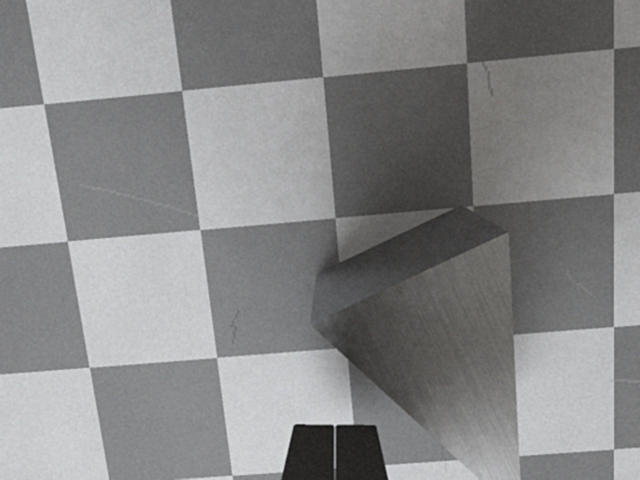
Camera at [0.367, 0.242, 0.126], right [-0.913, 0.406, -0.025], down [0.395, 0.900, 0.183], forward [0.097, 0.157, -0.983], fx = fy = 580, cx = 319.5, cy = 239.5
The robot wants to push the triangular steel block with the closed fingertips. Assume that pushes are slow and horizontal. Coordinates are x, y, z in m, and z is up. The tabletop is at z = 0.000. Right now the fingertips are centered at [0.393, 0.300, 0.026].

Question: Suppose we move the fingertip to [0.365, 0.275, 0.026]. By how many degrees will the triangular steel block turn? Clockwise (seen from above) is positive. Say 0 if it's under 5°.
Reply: 43

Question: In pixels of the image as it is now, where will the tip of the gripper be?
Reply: [419, 301]

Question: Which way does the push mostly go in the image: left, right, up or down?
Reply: up

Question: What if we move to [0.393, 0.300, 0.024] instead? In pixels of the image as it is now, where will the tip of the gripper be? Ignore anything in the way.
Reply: [333, 465]
